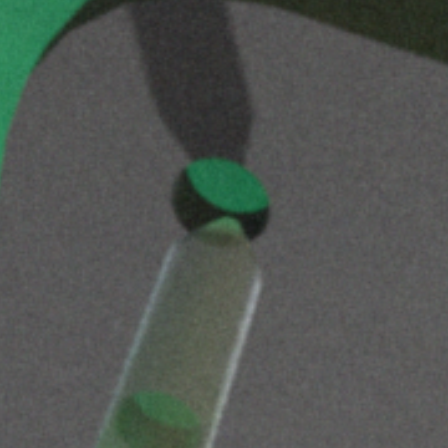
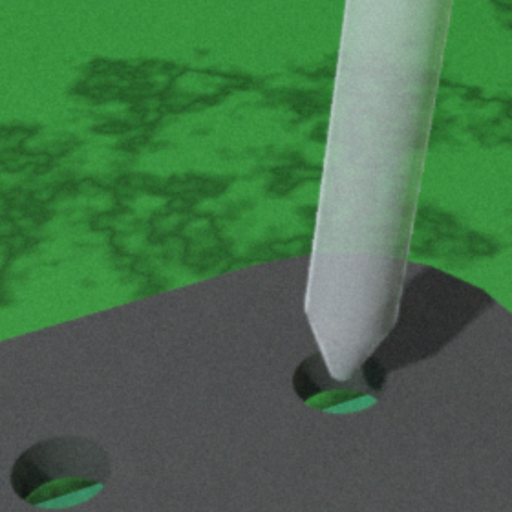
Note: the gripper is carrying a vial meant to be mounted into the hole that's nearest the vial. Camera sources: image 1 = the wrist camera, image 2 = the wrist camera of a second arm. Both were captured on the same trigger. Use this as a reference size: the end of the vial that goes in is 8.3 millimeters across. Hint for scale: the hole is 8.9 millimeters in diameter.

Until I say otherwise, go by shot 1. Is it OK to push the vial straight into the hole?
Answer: No. Tilt the vial's rear end 2 degrees to the left and 8 degrees away from the viewer, pivoting on its tip. Shift the vial 1.4 mm to the left. Then guide it straight in.
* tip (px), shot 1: [227, 228]
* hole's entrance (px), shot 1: [220, 203]
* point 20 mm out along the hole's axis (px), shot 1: [155, 351]
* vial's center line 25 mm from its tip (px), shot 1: [171, 393]
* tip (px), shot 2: [341, 372]
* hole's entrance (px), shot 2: [340, 379]
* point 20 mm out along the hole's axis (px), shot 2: [334, 206]
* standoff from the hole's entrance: 2.2 mm
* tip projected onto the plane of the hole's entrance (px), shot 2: [341, 390]
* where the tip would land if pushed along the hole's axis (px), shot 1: [234, 213]
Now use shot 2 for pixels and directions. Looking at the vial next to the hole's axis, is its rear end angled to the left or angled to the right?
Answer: right
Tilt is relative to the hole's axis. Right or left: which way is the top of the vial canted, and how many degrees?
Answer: Right, 8 degrees
